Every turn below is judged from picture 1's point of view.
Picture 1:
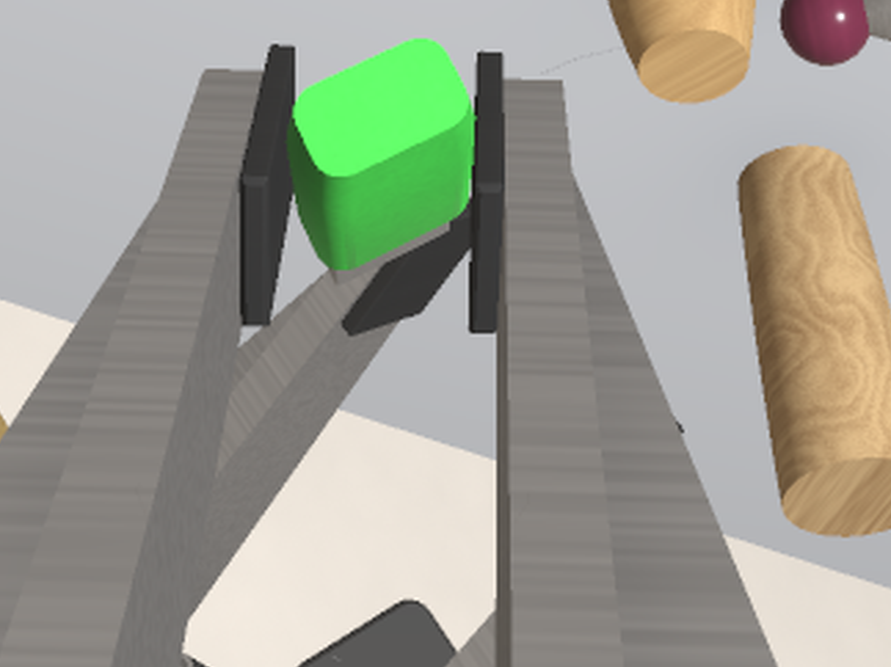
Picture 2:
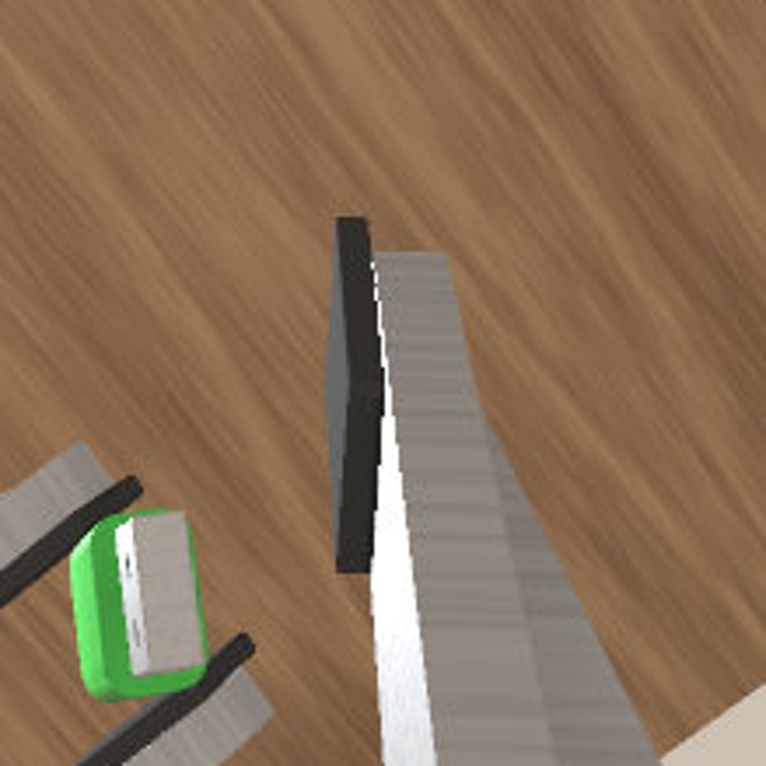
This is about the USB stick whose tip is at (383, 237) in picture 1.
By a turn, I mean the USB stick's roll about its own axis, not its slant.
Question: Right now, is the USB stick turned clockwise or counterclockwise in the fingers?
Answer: Counterclockwise
